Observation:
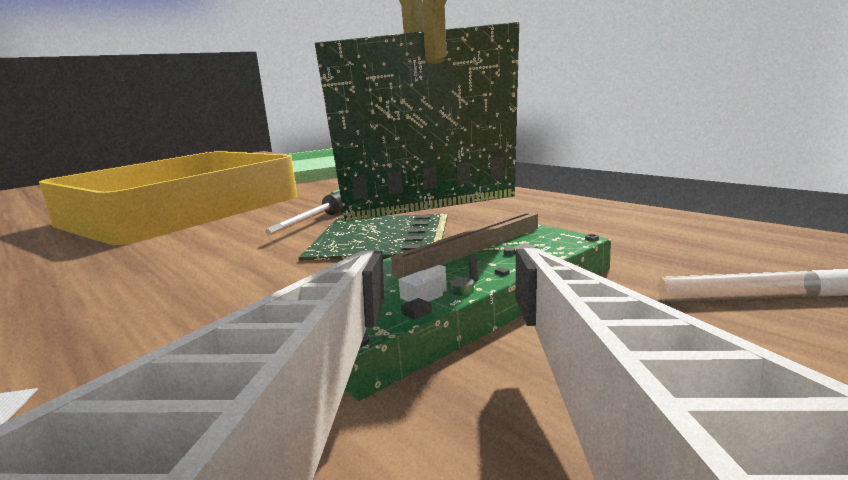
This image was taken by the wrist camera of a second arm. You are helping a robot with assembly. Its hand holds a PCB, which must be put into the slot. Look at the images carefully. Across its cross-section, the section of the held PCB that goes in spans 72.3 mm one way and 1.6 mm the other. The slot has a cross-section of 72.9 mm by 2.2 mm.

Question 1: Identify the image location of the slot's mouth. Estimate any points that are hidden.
(471,232)
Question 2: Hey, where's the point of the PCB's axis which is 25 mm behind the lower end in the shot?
(427,152)
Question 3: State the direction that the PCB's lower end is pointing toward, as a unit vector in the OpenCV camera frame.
[0.06, 0.85, 0.52]
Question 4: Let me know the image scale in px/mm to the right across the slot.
2.5
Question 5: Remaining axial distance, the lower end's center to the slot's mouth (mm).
9.5 mm
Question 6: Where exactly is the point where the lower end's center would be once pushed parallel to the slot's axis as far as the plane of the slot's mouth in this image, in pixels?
(432,230)
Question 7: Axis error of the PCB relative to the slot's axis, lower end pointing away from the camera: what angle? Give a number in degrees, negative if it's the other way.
14
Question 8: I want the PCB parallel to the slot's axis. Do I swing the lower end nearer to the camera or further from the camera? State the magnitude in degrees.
14 degrees nearer
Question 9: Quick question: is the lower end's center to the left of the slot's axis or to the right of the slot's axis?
Left
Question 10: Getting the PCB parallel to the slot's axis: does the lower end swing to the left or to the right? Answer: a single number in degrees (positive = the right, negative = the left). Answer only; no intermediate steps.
1
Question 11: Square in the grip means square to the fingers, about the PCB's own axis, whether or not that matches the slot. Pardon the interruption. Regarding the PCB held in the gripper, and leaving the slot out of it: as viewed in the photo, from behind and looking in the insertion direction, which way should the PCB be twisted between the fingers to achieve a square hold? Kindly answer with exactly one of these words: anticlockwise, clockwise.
anticlockwise
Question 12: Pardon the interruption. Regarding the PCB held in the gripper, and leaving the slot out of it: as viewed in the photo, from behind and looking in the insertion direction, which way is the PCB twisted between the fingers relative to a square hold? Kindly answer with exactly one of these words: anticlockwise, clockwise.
clockwise
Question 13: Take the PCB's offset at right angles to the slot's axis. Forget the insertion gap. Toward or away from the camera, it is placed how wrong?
Too far away from the camera
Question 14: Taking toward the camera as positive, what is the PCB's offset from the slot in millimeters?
-7.1 mm
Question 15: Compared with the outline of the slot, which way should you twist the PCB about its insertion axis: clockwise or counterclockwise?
Twist it counterclockwise.
